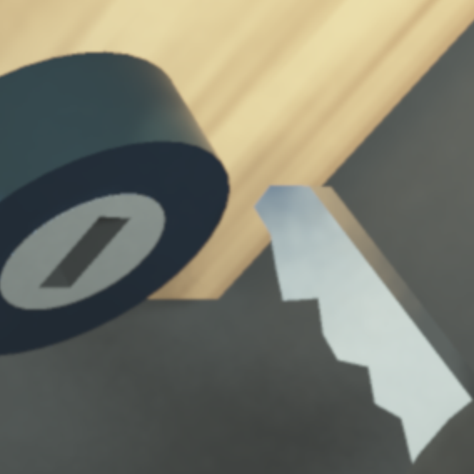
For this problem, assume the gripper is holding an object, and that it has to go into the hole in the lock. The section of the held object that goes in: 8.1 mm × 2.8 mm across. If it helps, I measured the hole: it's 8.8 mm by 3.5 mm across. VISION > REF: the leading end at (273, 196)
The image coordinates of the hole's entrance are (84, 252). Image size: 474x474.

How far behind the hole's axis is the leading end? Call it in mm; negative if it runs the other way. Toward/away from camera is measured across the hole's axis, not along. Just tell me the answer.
0.0

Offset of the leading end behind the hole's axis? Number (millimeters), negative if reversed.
0.0

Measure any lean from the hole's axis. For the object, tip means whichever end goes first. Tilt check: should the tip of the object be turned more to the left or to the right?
right

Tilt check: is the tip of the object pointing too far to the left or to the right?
left

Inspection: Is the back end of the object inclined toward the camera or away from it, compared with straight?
The back end is inclined 2° toward the camera.

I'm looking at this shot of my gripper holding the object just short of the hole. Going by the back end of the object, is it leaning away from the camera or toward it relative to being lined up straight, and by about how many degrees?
Toward the camera, 2°

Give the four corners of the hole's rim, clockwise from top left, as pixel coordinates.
(99, 215), (131, 217), (70, 287), (37, 287)

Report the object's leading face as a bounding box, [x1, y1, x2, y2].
[253, 185, 292, 207]

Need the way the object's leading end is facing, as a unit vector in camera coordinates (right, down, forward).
[-0.59, -0.63, 0.51]

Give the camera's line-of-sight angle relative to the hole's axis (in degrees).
60

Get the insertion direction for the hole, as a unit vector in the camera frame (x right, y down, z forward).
[-0.54, -0.68, 0.49]

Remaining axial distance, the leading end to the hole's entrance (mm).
4.5 mm

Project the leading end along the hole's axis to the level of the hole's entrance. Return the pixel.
(247, 156)

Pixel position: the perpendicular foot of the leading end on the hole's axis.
(107, 295)

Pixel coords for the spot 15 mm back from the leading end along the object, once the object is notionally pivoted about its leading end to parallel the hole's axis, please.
(365, 341)
